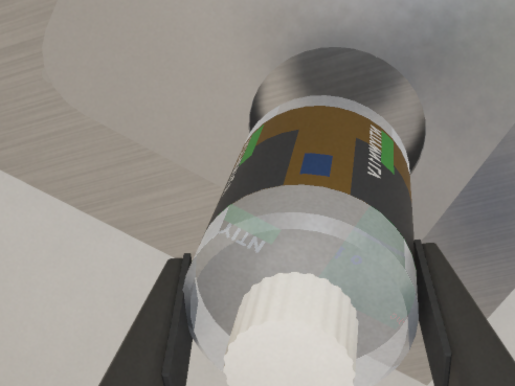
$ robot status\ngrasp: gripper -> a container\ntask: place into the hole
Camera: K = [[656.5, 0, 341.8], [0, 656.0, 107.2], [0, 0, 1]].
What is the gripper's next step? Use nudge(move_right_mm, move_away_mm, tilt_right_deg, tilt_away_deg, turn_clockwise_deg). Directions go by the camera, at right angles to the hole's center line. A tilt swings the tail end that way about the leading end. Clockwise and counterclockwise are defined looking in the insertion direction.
nudge(1.2, 2.0, 0, 0, 0)
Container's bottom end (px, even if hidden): (325, 169)
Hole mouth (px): (336, 131)
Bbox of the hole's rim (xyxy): [249, 47, 425, 207]
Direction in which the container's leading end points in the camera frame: [0.06, -0.40, 0.92]
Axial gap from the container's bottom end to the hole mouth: 27 mm
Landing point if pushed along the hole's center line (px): (333, 124)
